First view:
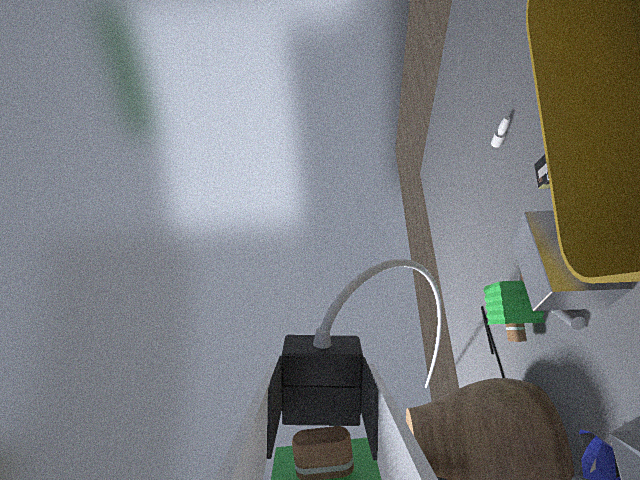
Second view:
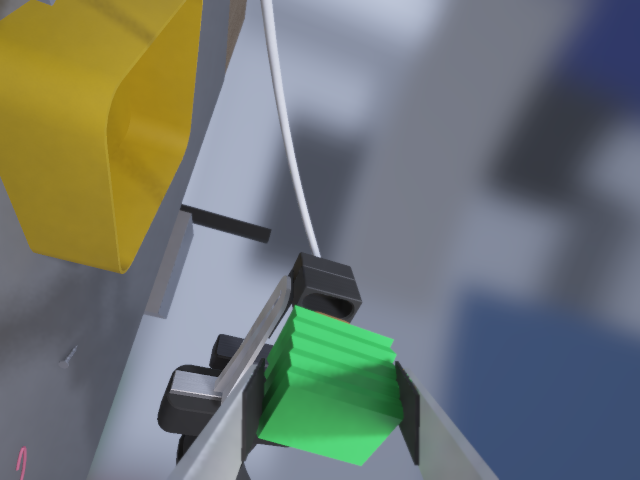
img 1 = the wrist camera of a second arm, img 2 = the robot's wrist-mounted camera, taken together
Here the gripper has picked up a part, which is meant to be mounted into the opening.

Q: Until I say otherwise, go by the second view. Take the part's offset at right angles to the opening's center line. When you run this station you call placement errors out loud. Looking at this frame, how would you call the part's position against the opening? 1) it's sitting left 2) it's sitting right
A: 1

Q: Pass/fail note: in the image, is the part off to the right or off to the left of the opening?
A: Off to the left

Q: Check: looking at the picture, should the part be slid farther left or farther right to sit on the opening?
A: Farther right

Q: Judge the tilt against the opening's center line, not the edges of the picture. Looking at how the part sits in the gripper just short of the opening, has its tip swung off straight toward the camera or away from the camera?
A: Its tip has swung 2° away from the camera.

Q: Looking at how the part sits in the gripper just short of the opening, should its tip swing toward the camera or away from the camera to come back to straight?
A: Its tip should swing 2° toward the camera.

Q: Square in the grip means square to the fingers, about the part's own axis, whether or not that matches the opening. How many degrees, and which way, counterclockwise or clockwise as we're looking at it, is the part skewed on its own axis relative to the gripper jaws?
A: 23 degrees clockwise

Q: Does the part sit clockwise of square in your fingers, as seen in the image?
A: Yes

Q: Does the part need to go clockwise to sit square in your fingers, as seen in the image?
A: No

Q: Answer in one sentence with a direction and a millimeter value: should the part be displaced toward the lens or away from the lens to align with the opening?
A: It should be displaced 2.0 mm toward the lens.

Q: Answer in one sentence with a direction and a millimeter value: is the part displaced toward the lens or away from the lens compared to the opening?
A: It is displaced 2.0 mm away from the lens.

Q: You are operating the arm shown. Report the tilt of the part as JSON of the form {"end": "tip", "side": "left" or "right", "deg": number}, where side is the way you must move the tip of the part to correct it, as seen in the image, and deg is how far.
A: {"end": "tip", "side": "left", "deg": 8}

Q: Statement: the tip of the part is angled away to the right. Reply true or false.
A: true
